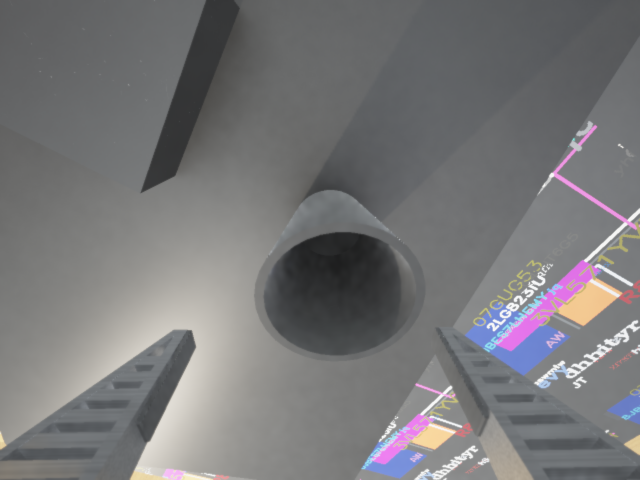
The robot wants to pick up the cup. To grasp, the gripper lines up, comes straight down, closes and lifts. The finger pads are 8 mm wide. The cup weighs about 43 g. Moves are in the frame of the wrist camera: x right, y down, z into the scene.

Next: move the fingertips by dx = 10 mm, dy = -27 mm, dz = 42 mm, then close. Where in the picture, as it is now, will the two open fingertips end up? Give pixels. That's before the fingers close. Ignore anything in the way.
(252, 254) and (417, 254)

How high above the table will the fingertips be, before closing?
35 mm

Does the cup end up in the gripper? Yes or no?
Yes

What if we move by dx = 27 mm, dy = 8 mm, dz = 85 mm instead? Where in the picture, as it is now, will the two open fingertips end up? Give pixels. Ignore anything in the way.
(294, 304) and (420, 303)

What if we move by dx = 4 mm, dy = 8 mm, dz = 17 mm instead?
(223, 341) and (425, 339)

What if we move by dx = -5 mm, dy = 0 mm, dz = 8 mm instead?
(190, 330) and (409, 328)

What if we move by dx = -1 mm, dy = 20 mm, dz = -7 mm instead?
(182, 408) and (439, 404)

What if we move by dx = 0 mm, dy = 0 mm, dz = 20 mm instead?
(216, 321) and (413, 319)

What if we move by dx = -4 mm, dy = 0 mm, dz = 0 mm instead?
(182, 338) and (420, 335)
